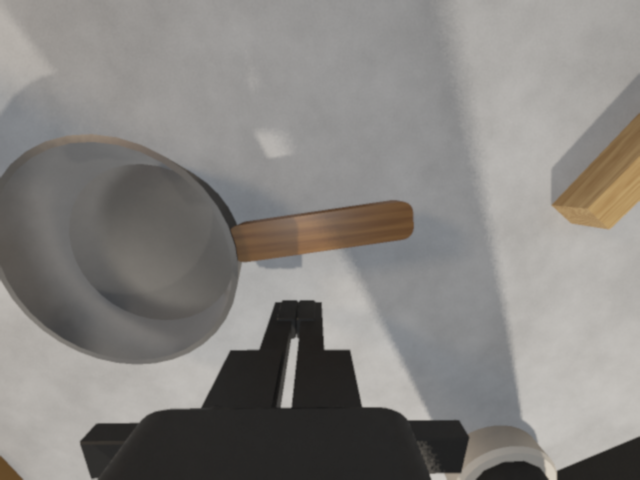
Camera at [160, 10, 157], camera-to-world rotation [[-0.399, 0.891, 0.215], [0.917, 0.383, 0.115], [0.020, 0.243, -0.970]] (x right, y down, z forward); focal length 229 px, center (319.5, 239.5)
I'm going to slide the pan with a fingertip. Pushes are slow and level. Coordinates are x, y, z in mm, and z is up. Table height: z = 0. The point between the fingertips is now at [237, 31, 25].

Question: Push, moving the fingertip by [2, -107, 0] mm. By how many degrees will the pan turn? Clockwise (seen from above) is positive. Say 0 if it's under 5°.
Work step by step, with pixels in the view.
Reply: The push goes from [298, 309] to [130, 249].
In the view, it goes mostly left.
The center of mass is at [159, 250]. Projected to the push's height, it's at [144, 256].
The push's line passes through the center of mass.
Pushing left, through the center of mass, slides it with almost no turn.
Answer: 0

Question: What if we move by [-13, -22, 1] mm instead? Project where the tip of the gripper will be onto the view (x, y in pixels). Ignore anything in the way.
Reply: [273, 280]

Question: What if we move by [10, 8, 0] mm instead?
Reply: [304, 326]

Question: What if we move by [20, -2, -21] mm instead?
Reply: [287, 315]

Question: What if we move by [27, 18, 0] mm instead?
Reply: [307, 350]
